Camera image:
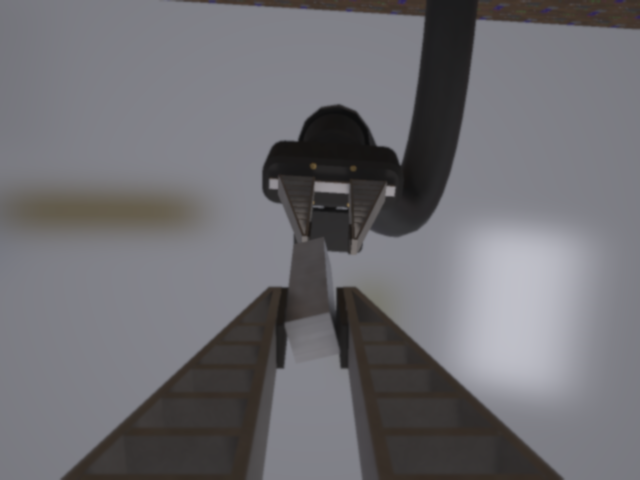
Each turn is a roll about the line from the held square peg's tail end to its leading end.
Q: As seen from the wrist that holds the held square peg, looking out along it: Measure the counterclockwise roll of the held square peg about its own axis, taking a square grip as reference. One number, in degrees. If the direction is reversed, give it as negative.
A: 14.3
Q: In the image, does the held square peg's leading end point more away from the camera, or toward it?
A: away
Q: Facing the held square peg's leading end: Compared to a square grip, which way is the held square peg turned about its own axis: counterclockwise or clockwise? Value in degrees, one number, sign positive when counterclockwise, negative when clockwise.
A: -14.3
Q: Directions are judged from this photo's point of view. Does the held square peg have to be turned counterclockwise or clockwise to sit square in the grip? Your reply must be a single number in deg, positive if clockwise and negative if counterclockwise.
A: 14.3
